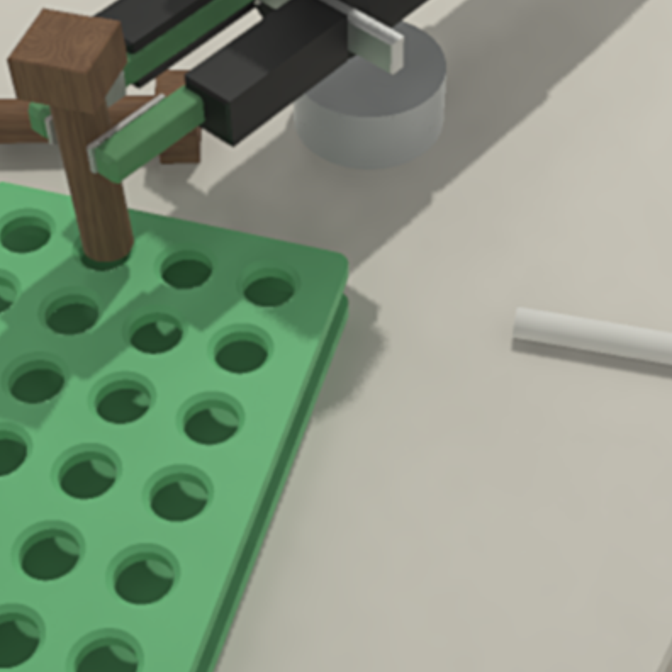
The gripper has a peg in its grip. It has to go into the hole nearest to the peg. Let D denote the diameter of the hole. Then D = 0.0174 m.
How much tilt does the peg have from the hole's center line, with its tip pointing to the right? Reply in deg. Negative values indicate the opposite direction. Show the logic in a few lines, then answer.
Tip at (108, 243)
50 mm back along its center line: (82, 124)
If it were straight, that would be at (86, 127)
The difference has a component of 3.9 px to the left
At about 3.39 px/mm, that's 3.9 / 3.39 = 1.2 mm
Its top leans asin(1.2 / 50) = 1° that way, so its tip points to the right
Answer: 1
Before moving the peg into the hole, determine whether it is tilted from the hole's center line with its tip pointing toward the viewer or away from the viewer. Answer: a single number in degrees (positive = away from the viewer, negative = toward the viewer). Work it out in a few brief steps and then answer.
If it were straight, the peg would be seen about 44° from end-on
It's seen about 46° from end-on
Its top leans 46 - 44 = 2° away from the viewer, so its tip points toward the viewer
Answer: -2
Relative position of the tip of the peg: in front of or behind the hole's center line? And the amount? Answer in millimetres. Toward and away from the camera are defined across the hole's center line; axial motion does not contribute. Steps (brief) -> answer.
Tip at (108, 243), hole at (104, 247)
Gap along the axis ≈ 9.5 mm
Pushed straight in, it lands at (112, 263)
Its miss has a component of 16.5 px toward the viewer
Scale that way ≈ 2.2 px/mm
Offset = 16.5 / 2.2 = 7.5 mm
Answer: 7.5 mm in front
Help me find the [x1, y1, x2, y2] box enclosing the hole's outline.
[77, 229, 130, 267]
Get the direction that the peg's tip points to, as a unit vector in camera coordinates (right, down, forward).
[0.02, 0.63, 0.77]
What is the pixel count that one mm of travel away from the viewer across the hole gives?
2.2
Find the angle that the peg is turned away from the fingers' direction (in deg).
90
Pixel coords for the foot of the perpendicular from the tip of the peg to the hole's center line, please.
(100, 227)
